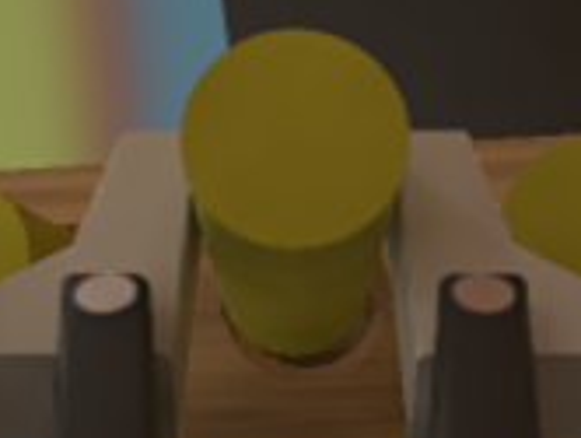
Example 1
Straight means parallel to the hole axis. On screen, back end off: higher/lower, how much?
Higher, 4°

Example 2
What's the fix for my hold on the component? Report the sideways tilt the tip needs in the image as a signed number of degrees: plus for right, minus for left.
7°
